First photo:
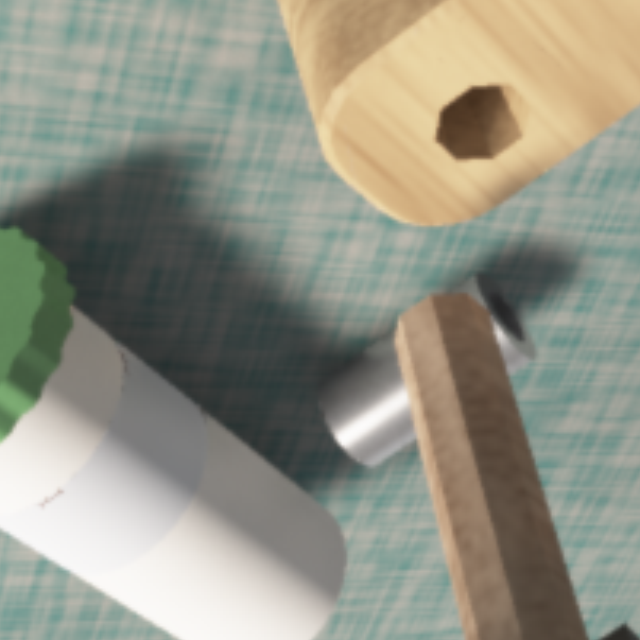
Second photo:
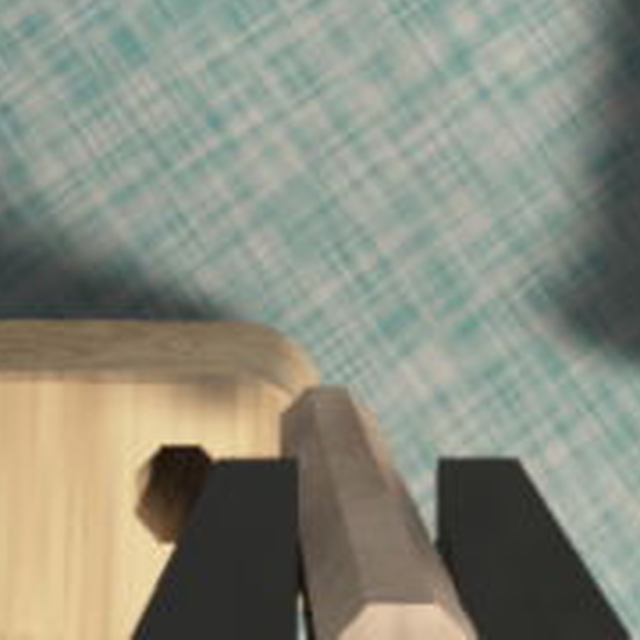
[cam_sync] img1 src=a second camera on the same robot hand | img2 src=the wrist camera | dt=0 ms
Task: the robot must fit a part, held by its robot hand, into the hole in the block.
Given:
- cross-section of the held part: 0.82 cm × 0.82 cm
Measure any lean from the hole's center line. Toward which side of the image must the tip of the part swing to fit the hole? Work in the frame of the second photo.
Right

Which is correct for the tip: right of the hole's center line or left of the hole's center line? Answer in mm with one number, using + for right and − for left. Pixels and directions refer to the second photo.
+13

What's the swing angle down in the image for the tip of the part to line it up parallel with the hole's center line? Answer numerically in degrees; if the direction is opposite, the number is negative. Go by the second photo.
+1

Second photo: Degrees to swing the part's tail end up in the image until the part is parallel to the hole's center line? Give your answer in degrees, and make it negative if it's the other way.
+1

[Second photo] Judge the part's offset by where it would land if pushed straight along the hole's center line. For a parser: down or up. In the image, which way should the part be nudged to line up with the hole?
down

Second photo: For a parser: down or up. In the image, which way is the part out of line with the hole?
up
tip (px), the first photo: (441, 326)
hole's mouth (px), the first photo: (482, 123)
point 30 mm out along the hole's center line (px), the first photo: (588, 366)
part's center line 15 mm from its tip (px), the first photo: (478, 460)
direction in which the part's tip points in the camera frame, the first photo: [-0.23, -0.61, 0.76]
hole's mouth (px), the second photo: (180, 494)
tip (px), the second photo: (326, 435)
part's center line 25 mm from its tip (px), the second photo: (347, 504)
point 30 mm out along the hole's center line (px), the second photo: (149, 580)
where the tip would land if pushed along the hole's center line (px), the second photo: (325, 414)
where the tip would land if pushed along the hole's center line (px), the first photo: (413, 243)

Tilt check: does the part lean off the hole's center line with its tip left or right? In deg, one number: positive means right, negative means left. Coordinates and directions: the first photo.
+3

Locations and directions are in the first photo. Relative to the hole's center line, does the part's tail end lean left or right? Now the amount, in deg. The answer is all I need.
3° left
